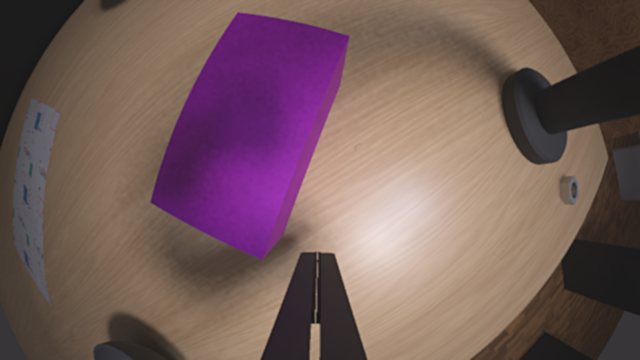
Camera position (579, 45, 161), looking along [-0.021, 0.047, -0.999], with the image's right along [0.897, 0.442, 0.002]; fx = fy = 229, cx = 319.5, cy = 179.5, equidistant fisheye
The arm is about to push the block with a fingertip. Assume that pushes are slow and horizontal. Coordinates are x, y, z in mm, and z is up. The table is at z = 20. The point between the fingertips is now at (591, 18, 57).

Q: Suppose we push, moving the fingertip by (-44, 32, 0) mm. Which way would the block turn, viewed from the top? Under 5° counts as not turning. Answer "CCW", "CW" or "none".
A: CW

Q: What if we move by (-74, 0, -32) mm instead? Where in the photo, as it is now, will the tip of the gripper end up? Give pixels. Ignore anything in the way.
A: (213, 186)
